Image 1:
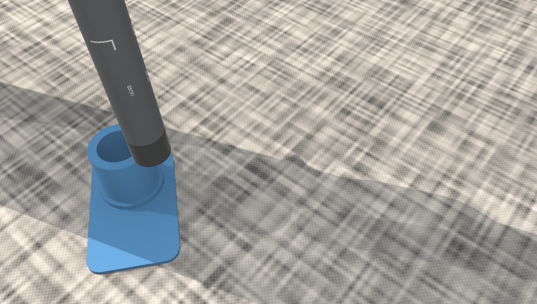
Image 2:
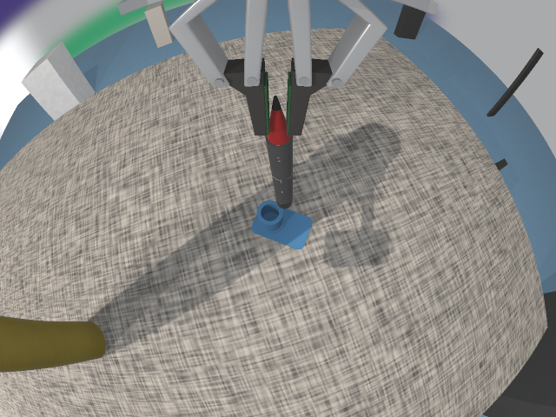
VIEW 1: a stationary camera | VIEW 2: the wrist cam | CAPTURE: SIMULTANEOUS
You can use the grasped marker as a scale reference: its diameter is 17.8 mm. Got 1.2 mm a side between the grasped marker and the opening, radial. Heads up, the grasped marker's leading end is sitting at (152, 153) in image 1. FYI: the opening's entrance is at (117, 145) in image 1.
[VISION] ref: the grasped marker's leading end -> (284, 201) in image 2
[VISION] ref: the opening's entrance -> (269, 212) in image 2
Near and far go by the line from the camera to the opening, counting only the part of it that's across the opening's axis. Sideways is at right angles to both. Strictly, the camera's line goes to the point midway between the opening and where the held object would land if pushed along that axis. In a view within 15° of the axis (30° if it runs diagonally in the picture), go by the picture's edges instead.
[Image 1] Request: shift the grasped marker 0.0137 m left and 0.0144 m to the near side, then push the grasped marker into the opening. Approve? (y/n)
No. That move goes the wrong way. Tilt the grasped marker's rear end 3 deg to the near side, pivoting on its leading end. Move the grasped marker 0.0137 m left and 0.0144 m to the far side. Then slide it straight in.
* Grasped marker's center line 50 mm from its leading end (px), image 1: (121, 67)
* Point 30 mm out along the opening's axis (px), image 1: (100, 100)
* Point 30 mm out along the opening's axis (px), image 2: (268, 201)
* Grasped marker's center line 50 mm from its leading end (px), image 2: (282, 180)
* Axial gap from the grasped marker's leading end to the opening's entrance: 0.0031 m
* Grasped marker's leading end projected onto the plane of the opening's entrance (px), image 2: (284, 202)
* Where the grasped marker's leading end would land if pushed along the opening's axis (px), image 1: (153, 158)
